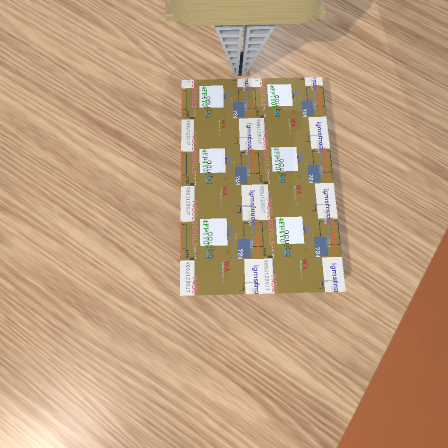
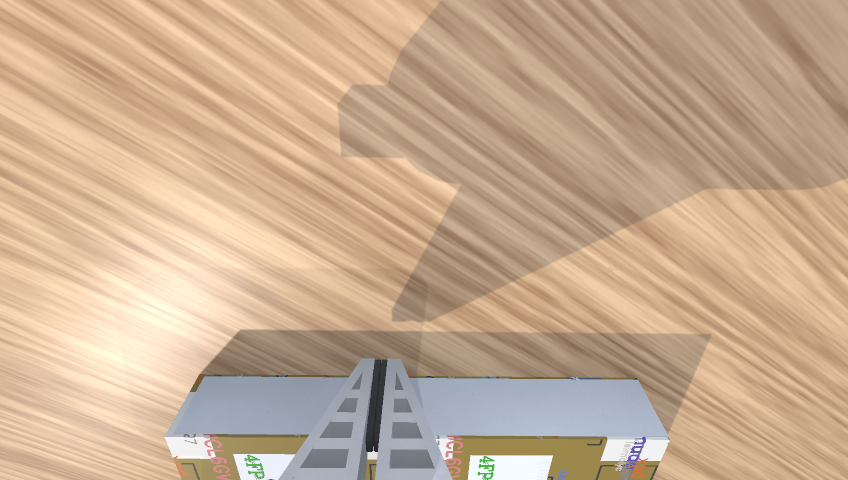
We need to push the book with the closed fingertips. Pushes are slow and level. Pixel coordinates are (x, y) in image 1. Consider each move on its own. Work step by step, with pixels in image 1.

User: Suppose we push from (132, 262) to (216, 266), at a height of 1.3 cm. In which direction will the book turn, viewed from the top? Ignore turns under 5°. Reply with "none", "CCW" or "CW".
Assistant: Center of mass: (255, 181)
Looking along the push, its line passes 8.7 cm right of the center of mass.
Pushing on the right turns it counterclockwise.
Answer: CCW

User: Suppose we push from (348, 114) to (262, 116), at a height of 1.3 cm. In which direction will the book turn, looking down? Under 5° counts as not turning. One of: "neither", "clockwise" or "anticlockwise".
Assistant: Center of mass: (255, 181)
Looking along the push, its line passes 7.2 cm right of the center of mass.
Pushing on the right turns it counterclockwise.
Answer: anticlockwise

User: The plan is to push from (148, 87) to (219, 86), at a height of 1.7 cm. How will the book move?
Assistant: Center of mass: (255, 181)
Looking along the push, its line passes 10.7 cm left of the center of mass.
Pushing on the left turns it clockwise.
Answer: It slides, and turns clockwise by about 15° (seen from above).
